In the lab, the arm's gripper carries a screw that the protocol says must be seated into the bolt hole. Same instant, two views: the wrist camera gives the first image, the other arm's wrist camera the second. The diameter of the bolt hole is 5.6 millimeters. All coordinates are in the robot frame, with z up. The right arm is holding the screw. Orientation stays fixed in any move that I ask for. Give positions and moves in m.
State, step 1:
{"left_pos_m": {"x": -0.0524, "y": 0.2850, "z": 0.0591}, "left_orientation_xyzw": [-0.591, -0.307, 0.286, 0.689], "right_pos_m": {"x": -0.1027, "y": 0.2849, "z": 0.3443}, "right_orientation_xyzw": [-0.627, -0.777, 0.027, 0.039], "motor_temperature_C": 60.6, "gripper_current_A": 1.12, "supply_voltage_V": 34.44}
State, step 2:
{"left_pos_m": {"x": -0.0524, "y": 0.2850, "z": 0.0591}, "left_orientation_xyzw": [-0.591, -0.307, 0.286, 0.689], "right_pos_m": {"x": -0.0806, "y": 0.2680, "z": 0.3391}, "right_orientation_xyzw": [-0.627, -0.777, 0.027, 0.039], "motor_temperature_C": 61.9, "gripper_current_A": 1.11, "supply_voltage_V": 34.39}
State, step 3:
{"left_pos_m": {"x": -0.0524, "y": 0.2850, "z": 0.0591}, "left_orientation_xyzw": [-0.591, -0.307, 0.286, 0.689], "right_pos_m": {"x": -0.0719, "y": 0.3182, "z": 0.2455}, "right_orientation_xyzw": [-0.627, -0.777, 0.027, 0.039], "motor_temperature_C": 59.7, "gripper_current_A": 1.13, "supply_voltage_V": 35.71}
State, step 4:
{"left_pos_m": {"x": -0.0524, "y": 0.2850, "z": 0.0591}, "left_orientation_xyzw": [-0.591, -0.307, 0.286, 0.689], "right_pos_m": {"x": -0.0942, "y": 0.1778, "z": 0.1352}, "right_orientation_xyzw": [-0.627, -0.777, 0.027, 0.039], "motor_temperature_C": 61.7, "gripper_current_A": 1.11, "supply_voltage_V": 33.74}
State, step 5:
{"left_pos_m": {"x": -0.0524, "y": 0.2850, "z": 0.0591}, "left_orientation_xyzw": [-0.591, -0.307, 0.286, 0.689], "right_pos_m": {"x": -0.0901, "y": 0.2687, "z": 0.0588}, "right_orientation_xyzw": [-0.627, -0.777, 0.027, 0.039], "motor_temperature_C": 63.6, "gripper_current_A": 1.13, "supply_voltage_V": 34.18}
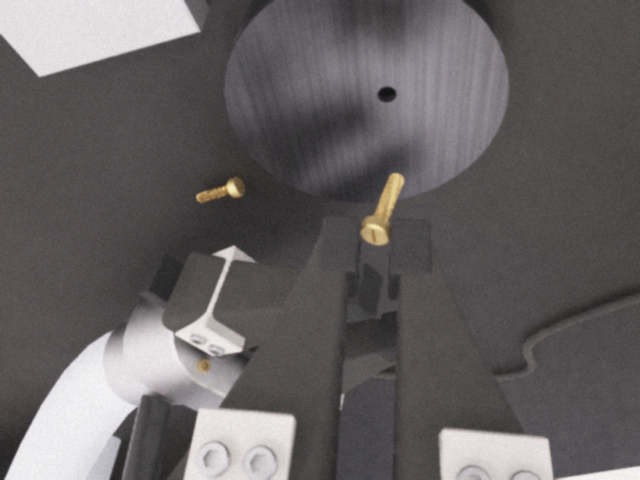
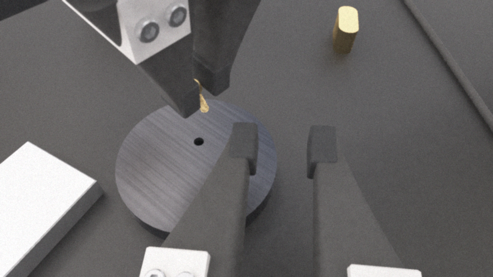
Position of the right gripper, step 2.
{"x": -0.0806, "y": 0.2680, "z": 0.3391}

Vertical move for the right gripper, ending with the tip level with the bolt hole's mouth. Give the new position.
{"x": -0.0901, "y": 0.2687, "z": 0.0307}

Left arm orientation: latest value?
[-0.591, -0.307, 0.286, 0.689]
